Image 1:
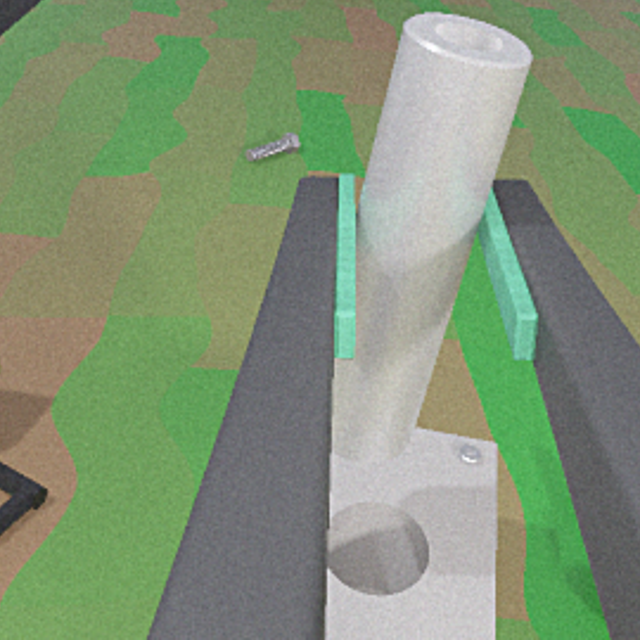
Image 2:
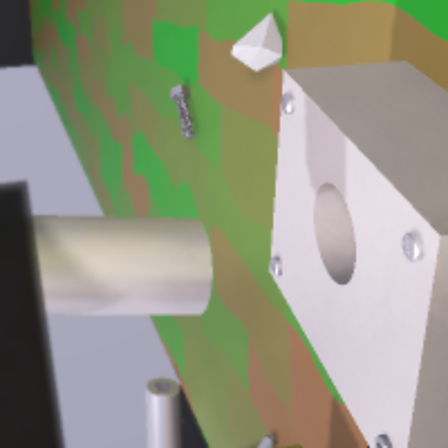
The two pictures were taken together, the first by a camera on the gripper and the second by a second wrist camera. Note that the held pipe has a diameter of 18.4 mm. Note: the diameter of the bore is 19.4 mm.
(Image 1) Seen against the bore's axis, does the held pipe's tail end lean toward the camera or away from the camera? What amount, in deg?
Toward, 2°

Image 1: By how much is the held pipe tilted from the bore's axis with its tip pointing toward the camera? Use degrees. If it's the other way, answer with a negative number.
-2

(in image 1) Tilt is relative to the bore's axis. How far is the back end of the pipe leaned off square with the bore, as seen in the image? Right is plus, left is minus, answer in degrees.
7°

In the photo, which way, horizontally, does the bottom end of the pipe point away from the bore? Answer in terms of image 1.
Left
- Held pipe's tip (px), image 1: [359, 418]
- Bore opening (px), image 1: [375, 545]
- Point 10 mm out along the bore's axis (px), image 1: [380, 502]
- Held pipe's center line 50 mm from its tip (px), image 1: [432, 165]
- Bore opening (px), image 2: [333, 233]
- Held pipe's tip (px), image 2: [195, 266]
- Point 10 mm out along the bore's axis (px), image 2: [282, 237]
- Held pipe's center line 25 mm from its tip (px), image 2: [69, 264]
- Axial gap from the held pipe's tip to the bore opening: 26.5 mm
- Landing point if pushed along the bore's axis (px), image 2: [330, 255]
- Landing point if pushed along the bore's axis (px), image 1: [346, 537]

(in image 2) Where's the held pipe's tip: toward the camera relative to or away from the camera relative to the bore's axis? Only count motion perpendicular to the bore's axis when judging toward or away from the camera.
Away
